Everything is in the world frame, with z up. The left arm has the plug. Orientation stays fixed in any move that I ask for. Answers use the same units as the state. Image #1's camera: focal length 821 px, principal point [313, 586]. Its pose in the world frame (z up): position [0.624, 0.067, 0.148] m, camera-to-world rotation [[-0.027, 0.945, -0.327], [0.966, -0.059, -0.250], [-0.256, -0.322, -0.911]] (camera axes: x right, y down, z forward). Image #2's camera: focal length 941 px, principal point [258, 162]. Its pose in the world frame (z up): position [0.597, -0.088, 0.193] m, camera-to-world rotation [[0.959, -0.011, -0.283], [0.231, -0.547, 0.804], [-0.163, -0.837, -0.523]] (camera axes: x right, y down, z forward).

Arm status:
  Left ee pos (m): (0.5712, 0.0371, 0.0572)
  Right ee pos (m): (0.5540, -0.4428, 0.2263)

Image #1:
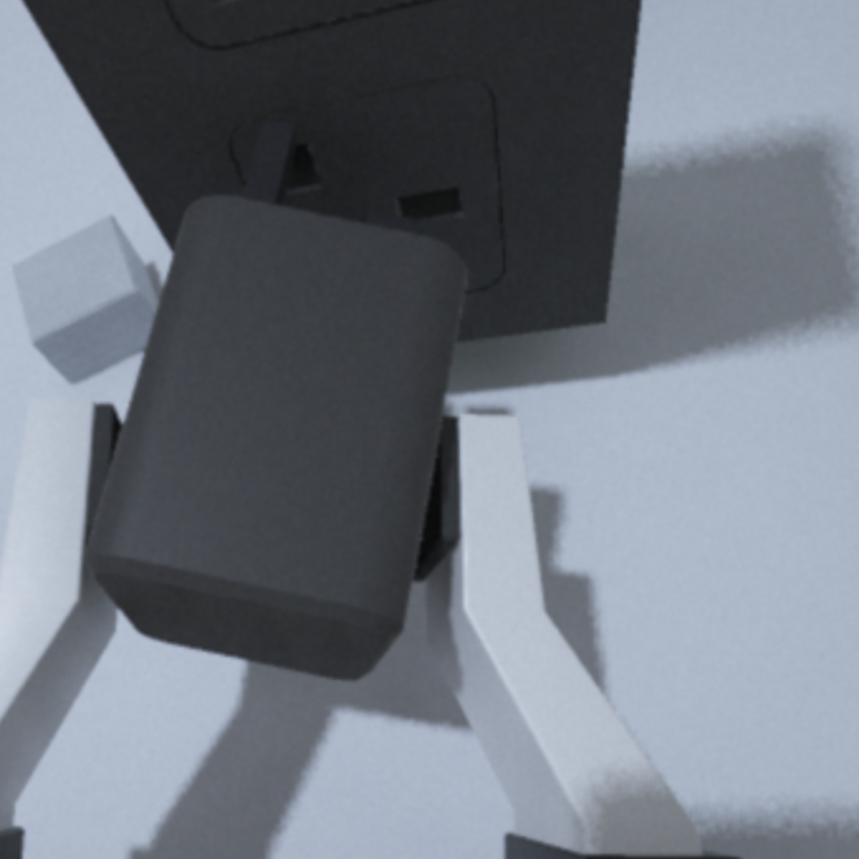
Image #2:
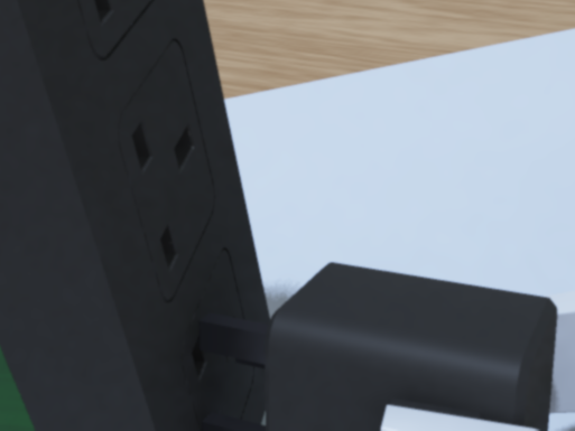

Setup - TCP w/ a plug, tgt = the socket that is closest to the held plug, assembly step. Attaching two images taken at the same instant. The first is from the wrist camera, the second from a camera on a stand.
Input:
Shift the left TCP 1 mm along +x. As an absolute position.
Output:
(0.5722, 0.0371, 0.0572)
